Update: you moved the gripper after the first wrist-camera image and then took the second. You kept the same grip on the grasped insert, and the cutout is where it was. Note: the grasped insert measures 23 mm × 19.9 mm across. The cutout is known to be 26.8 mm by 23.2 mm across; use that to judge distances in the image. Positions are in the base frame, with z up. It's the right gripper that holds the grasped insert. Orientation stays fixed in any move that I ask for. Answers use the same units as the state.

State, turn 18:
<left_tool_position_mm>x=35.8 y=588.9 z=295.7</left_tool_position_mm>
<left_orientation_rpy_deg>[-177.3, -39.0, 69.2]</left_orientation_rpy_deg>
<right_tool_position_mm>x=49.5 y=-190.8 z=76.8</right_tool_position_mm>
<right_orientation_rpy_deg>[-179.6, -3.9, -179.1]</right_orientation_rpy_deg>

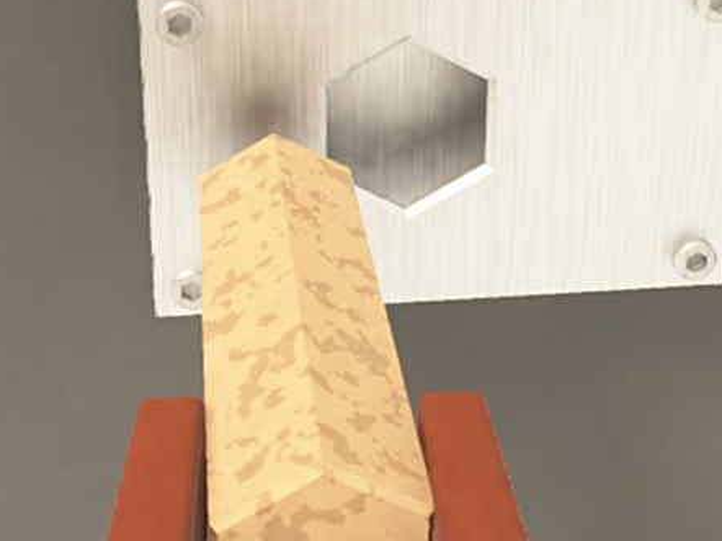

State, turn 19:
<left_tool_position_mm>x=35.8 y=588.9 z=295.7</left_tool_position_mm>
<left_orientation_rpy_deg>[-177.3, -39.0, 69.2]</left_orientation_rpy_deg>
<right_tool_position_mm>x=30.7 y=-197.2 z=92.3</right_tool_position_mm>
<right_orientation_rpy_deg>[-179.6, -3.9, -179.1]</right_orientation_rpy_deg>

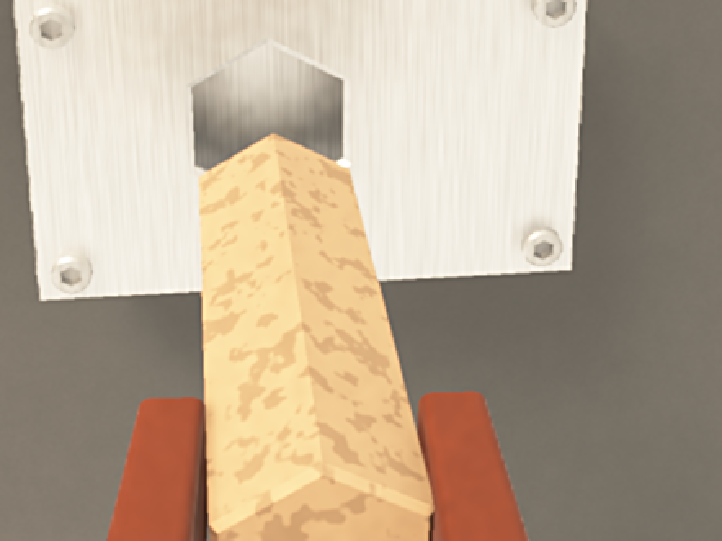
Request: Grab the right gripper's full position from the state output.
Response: x=30.7 y=-197.2 z=92.3
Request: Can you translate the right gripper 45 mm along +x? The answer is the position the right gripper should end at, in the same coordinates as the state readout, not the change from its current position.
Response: x=75.7 y=-197.2 z=92.3
